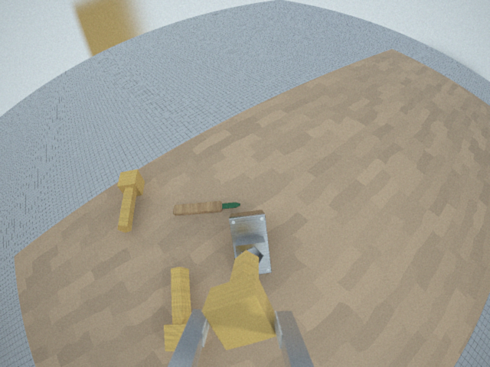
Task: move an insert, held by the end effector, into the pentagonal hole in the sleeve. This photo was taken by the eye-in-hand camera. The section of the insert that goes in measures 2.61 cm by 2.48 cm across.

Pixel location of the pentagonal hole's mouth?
x=252, y=257
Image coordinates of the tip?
x=247, y=261
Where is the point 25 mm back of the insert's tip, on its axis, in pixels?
x=246, y=270
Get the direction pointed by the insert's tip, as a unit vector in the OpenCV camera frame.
[0.05, -0.07, 1.00]
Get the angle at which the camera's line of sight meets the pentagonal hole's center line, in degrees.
17
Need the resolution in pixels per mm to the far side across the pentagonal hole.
0.8
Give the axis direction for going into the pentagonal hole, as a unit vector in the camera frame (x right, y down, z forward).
[-0.01, 0.01, 1.00]
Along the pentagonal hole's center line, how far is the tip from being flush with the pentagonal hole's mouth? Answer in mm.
Unclear from this far: about 15 to 46 mm. A closer look would settle it.
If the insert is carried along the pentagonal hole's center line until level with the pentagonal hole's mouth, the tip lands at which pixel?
x=246, y=254
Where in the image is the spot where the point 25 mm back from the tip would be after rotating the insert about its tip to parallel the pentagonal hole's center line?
x=247, y=268
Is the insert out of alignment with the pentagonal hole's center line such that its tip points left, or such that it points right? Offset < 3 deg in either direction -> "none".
Right
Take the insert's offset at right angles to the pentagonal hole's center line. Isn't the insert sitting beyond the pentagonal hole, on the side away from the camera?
No
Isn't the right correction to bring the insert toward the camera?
No
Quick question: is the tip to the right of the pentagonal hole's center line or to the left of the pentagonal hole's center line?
Left
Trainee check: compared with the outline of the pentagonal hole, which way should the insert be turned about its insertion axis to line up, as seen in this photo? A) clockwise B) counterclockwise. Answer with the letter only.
A
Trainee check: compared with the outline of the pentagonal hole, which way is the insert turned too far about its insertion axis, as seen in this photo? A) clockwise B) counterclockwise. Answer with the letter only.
B
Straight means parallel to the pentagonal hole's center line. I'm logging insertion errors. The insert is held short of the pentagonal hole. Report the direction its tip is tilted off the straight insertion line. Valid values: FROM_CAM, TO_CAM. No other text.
TO_CAM
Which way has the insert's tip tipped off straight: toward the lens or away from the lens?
Toward the lens, by 4°.
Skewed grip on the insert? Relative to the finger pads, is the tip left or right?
Right
